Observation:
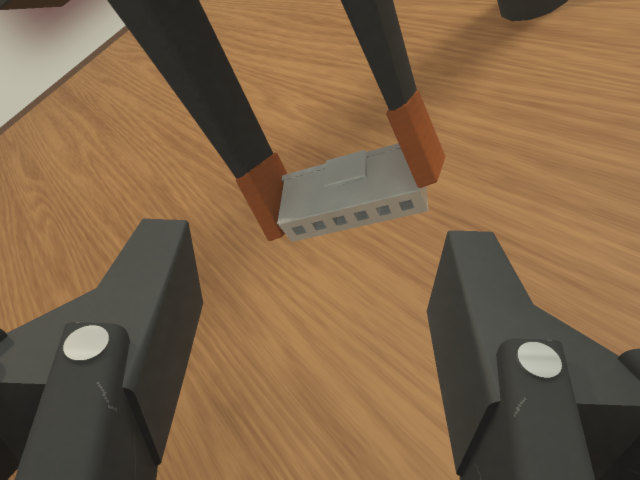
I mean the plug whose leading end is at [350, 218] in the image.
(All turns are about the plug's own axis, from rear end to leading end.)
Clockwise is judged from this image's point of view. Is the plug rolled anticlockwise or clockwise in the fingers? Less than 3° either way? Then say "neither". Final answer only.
clockwise
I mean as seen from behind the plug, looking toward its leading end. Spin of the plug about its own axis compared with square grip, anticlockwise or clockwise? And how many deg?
8° anticlockwise
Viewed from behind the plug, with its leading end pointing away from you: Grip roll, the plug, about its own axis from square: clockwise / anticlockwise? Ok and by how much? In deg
8° anticlockwise
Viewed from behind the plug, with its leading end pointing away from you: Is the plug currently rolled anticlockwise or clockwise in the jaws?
anticlockwise
